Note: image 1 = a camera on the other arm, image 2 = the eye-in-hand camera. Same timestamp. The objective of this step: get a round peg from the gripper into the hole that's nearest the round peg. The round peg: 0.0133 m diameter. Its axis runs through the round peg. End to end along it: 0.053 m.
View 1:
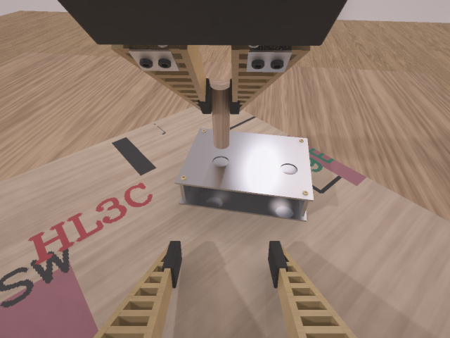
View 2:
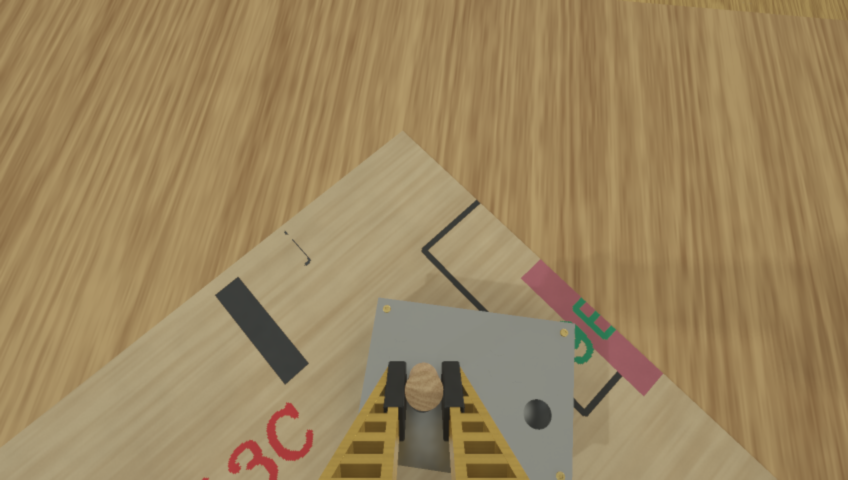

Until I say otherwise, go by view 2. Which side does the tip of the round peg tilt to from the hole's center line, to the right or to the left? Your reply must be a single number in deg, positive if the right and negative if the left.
0
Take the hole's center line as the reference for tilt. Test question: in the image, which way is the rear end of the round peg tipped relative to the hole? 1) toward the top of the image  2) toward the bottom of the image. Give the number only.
2
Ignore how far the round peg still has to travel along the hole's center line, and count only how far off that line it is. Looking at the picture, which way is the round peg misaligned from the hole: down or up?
Up
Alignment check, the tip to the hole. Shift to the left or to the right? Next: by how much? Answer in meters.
0.000 m
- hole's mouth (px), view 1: [220, 161]
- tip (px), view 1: [221, 143]
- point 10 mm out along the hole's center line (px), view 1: [220, 151]
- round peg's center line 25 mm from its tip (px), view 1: [221, 119]
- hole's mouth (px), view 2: [422, 397]
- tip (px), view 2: [423, 377]
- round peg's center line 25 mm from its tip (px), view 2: [423, 382]
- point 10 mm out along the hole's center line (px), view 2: [422, 397]
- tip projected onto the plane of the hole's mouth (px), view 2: [423, 378]
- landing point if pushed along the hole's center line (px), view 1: [221, 154]
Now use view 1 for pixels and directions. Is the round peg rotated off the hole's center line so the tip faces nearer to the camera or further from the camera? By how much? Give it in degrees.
7 degrees further
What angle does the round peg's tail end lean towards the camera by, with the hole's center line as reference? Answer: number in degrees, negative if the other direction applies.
7
